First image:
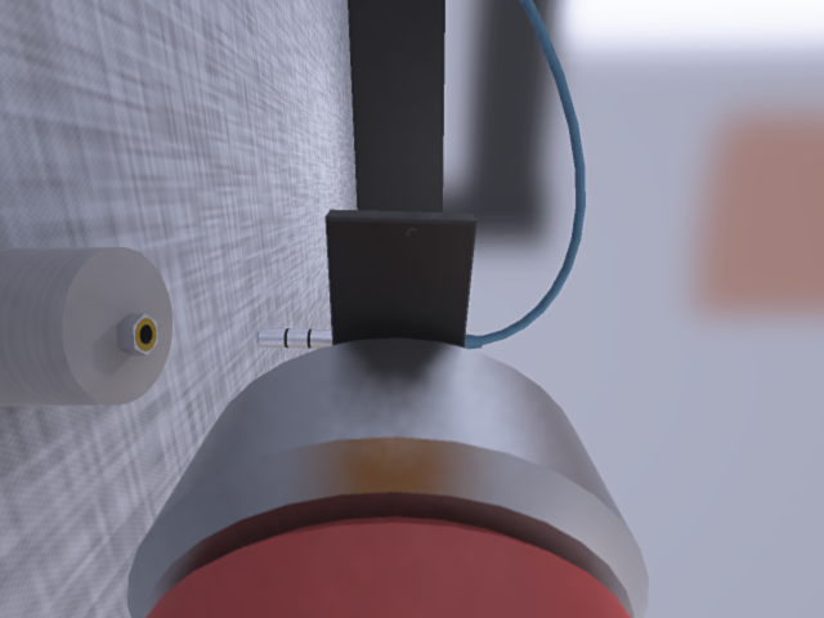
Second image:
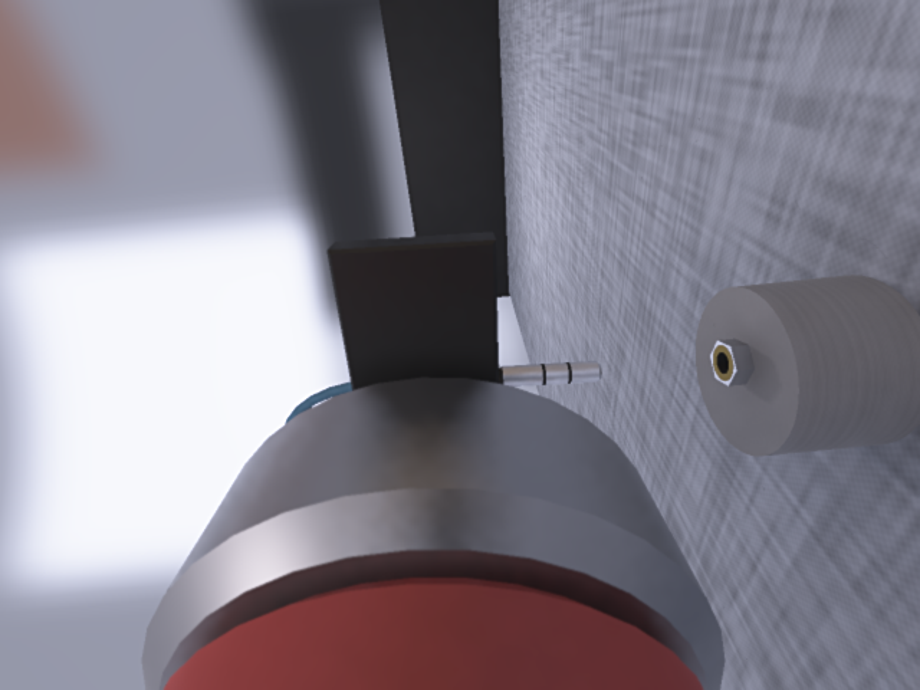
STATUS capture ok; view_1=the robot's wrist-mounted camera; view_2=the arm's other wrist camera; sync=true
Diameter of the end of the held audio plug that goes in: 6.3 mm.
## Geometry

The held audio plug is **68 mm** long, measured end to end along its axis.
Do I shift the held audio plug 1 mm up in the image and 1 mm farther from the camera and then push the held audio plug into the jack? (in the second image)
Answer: Not yet. That move goes the wrong way. Tilt the held audio plug's back end 2 deg down in the image, pivoting on its leading end. Shift the held audio plug 1 mm down in the image and 1 mm farther from the camera. Then push it straight in.
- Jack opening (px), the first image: (146, 334)
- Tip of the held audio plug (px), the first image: (259, 337)
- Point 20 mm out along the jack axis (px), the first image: (206, 333)
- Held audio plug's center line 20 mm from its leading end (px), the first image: (319, 338)
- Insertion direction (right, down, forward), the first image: [-1.00, 0.01, 0.00]
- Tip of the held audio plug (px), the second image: (599, 371)
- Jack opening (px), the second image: (722, 363)
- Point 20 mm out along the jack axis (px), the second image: (655, 369)
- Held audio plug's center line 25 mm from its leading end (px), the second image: (516, 376)
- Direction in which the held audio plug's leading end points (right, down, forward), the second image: [1.00, -0.06, -0.01]
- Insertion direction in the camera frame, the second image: [0.99, -0.10, -0.01]
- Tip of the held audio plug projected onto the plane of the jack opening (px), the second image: (723, 358)
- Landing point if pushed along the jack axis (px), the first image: (147, 338)
